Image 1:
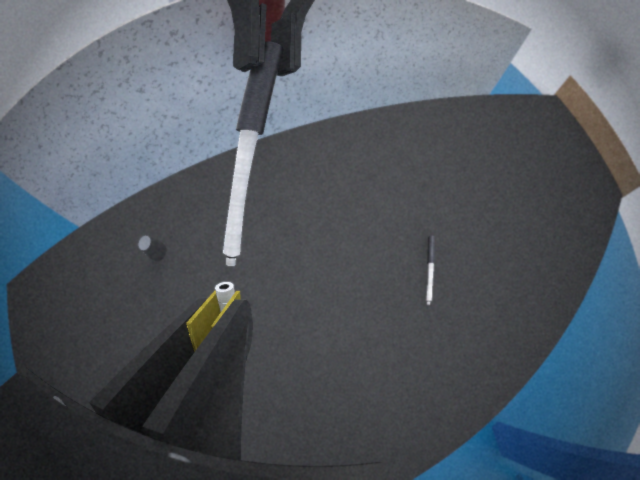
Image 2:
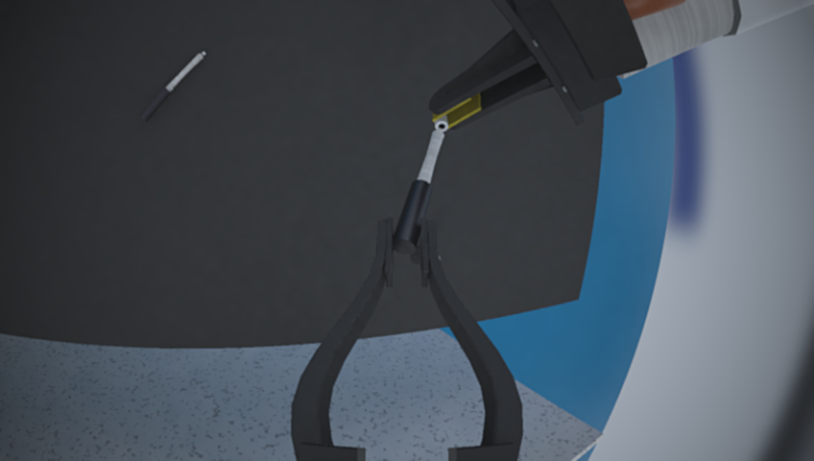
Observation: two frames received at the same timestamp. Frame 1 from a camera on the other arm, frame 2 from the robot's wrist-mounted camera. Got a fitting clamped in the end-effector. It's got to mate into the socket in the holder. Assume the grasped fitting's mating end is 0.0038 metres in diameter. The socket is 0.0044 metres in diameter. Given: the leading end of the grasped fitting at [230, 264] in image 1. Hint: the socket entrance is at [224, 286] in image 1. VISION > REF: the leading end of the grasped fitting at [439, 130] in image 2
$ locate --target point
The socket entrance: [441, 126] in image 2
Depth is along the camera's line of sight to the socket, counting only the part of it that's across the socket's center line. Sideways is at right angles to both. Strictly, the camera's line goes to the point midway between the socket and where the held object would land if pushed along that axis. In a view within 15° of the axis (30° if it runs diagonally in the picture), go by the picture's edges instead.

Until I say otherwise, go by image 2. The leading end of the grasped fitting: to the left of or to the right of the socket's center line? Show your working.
Leading end at [439, 130], socket at [441, 126]
Gap along the axis ≈ 11.2 mm
Pushed straight in, it lands at [438, 120]
Its miss has a component of 2.9 px to the left
Scale that way ≈ 1.62 px/mm
Offset = 2.9 / 1.62 = 1.8 mm
=> Left

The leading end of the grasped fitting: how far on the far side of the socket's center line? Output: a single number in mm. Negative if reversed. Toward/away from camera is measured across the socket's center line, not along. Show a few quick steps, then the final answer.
Image 2: leading end at [439, 130], socket at [441, 126]
Image 1: leading end at [230, 264], socket at [224, 286]
Let g be the gap along the axis, d the offset away from image 2's camera, and s the offset to the right in image 2
s ≈ -1.8 mm
In image 2 it looks 2.3 mm out along the axis: 0.57 g + 0.82 d + 0.01 s = 2.3
In image 1 it looks 8.1 mm out along the axis: 0.87 g + 0.42 d - 0.26 s = 8.1
Solving: g = 11.1 mm, d = -4.9 mm
=> -4.9

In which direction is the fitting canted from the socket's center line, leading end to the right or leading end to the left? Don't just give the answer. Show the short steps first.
Leading end at [439, 130]
50 mm back along its center line: [421, 186]
If it were straight, that would be at [446, 191]
The difference has a component of 23.8 px to the left
At about 2.09 px/mm, that's 23.8 / 2.09 = 11.4 mm
Its rear end leans asin(11.4 / 50) = 13° that way, so its leading end points to the right
=> Right

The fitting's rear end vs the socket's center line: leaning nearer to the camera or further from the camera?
Nearer
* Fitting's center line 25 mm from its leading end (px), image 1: [237, 200]
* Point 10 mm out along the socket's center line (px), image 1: [220, 265]
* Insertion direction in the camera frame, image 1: [0.00, 0.93, 0.36]
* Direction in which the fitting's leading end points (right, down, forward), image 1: [-0.19, 0.96, 0.21]
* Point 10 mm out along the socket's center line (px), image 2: [443, 135]
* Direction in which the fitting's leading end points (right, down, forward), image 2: [0.24, -0.75, 0.62]
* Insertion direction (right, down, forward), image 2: [0.00, -0.79, 0.61]
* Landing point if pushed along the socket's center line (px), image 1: [234, 288]

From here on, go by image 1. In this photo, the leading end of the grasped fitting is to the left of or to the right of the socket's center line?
Right

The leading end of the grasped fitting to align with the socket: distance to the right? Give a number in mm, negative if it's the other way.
-4.2

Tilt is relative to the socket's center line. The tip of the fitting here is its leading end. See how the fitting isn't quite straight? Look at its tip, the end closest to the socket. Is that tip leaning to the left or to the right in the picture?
Left

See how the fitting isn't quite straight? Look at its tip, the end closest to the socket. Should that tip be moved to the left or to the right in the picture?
Right
